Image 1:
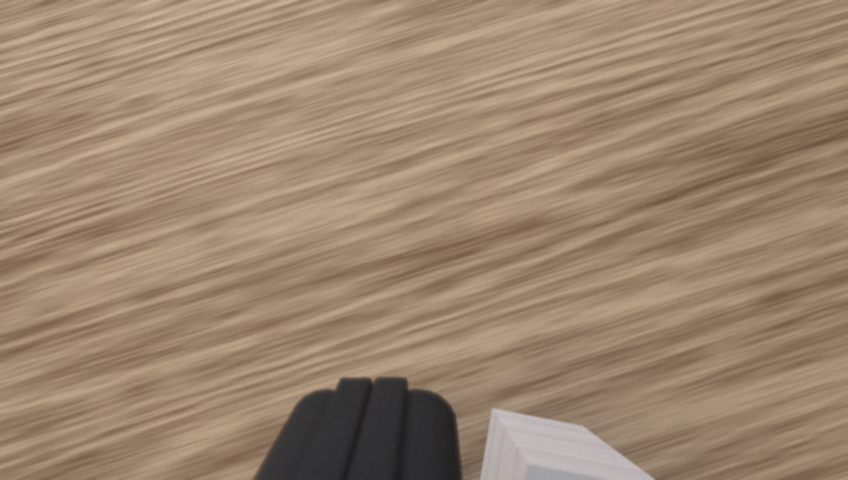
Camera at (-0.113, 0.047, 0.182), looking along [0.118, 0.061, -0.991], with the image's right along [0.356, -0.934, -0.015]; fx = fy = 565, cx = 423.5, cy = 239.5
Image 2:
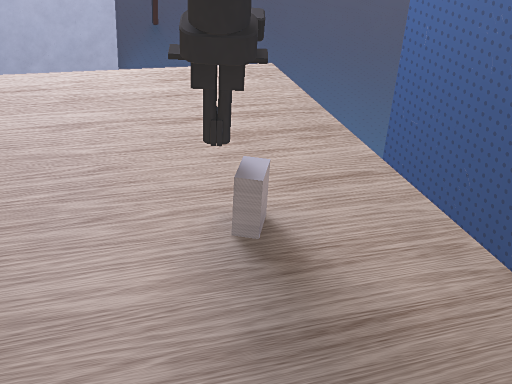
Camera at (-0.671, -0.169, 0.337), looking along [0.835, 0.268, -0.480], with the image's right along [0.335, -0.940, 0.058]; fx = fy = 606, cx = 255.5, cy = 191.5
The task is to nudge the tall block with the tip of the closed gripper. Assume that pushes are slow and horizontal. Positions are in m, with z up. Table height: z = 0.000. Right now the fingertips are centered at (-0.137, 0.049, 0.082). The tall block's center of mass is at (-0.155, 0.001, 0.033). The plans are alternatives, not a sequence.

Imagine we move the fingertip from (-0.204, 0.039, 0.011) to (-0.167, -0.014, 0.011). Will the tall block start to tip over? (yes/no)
no

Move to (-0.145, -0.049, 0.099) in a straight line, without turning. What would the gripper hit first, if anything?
Nothing

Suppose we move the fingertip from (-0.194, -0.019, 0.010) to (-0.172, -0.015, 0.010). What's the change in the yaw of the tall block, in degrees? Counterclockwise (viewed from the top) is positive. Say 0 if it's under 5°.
16

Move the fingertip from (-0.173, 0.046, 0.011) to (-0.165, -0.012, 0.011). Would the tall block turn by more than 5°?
Yes.

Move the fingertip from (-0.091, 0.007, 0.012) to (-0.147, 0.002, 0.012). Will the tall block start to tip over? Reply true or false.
false

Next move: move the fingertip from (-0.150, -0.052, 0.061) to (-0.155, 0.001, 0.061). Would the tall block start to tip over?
Yes
